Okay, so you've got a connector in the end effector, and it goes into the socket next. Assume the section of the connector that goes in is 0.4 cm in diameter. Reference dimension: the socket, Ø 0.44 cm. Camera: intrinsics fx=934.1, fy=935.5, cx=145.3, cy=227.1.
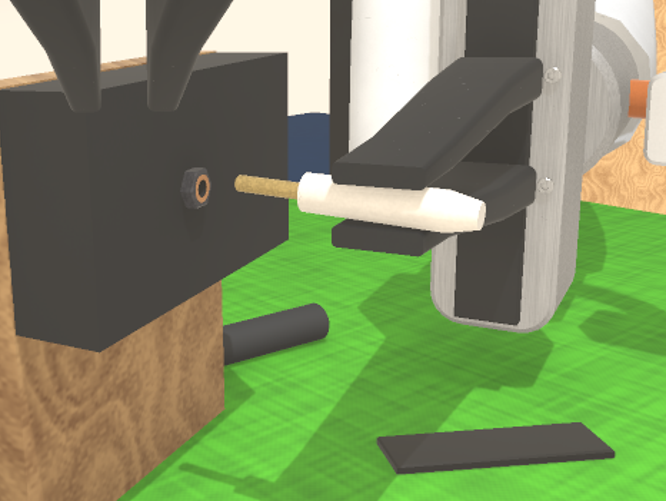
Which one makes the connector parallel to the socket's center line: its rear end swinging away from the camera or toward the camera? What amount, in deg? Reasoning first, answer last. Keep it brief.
If it were straight, the connector would be seen about 64° from end-on
It's seen about 62° from end-on
Its rear end leans 64 - 62 = 2° toward the camera, so its tip points away from the camera
Answer: 2 deg away
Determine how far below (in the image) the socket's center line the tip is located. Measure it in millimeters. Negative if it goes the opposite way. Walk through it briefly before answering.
Tip at (237, 182), socket at (202, 188)
Gap along the axis ≈ 8.8 mm
Pushed straight in, it lands at (205, 180)
Its miss has a component of 8.5 px up in the image
Scale that way ≈ 4.07 px/mm
Offset = 8.5 / 4.07 = 2.1 mm
Answer: -2.1
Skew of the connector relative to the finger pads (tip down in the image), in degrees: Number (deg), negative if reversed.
-2
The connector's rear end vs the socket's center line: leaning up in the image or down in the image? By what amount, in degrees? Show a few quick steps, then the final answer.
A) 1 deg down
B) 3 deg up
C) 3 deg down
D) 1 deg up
Tip at (237, 182)
50 mm back along its center line: (444, 211)
If it were straight, that would be at (447, 199)
The difference has a component of 11.3 px down in the image
At about 4.71 px/mm, that's 11.3 / 4.71 = 2.4 mm
Its rear end leans asin(2.4 / 50) = 3° that way, so its tip points up in the image
Answer: C
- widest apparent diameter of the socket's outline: 18 px
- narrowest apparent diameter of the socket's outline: 8 px
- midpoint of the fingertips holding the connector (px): (376, 208)
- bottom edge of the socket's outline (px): (201, 197)
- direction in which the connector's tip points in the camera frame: [-0.83, -0.15, 0.54]
